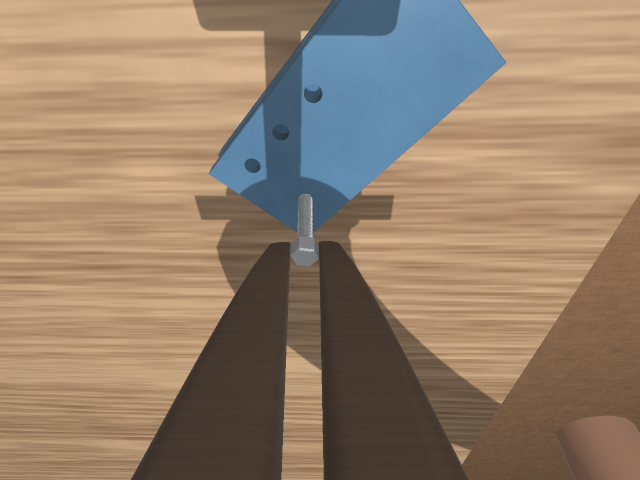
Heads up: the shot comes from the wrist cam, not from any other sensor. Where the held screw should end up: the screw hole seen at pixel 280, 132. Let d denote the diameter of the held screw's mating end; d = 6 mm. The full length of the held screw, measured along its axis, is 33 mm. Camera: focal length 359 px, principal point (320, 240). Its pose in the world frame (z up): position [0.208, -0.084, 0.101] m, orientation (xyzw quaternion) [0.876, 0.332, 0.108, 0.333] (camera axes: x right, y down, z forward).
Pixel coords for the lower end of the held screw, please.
(305, 198)
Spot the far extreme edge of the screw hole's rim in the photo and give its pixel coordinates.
(279, 140)
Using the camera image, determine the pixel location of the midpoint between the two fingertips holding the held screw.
(304, 245)
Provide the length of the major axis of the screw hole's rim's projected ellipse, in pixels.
18
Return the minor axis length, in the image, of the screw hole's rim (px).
16
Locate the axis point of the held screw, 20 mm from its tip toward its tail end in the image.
(305, 232)
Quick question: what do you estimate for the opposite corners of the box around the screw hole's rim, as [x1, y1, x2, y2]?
[271, 123, 289, 140]
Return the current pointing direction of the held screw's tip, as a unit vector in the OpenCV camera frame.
[-0.02, -0.73, 0.69]
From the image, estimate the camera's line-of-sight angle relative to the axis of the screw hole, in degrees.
26
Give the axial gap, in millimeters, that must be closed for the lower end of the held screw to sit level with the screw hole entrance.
15.9 mm
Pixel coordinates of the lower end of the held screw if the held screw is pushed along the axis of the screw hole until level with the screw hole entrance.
(307, 178)
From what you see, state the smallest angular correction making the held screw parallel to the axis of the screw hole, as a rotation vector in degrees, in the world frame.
[-2, -6, 0]
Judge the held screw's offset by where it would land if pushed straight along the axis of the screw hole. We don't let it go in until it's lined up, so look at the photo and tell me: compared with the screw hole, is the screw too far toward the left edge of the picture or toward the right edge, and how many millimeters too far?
Toward the right edge, 14.9 mm
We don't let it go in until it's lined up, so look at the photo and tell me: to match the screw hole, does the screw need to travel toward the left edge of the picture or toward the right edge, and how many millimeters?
Toward the left edge, 14.9 mm
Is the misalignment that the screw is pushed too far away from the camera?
Yes
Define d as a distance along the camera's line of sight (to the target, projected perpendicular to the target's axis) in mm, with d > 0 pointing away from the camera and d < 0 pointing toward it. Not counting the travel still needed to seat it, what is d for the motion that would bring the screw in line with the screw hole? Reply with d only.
-19.4
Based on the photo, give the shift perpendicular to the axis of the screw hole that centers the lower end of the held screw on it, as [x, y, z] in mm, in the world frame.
[-22.5, 9.6, 0.0]
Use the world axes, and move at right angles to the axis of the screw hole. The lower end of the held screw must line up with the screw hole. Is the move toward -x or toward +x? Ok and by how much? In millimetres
22.5 mm -x
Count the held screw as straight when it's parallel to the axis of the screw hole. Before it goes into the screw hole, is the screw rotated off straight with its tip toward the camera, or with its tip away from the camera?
It's rotated with its tip toward the camera.
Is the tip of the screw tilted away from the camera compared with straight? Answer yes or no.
no
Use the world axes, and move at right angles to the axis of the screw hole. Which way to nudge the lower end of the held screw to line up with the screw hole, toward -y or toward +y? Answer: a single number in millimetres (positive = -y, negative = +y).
-9.6
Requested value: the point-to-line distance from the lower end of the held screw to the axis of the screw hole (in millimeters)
24.5
